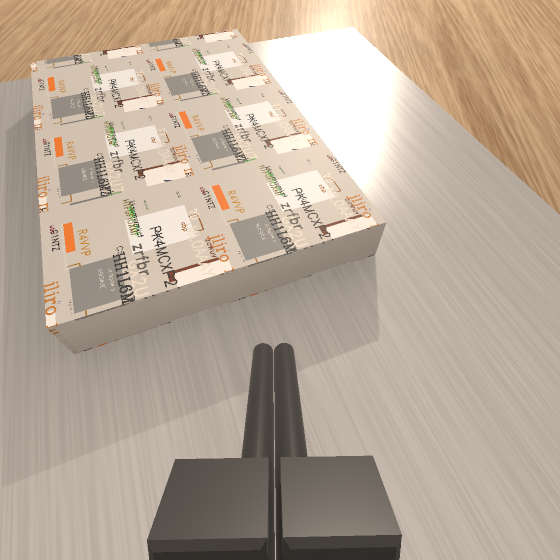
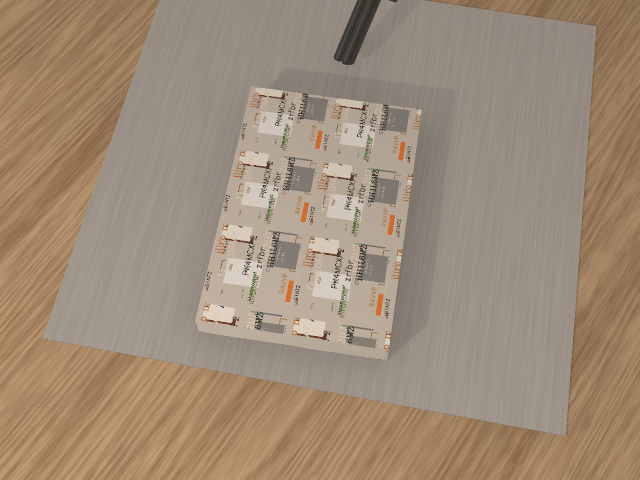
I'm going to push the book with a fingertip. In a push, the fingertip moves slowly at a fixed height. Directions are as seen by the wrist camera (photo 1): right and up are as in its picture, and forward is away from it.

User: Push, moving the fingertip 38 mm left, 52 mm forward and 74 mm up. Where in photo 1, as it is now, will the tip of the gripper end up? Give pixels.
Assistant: (197, 191)

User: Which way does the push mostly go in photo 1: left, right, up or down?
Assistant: up

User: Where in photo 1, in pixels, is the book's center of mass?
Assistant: (178, 145)

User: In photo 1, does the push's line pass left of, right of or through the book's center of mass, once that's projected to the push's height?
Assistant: Through it

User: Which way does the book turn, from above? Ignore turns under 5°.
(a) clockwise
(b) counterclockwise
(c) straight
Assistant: c

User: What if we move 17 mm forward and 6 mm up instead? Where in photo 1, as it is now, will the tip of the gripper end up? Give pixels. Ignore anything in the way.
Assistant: (274, 344)

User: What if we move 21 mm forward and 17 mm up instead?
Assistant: (274, 315)
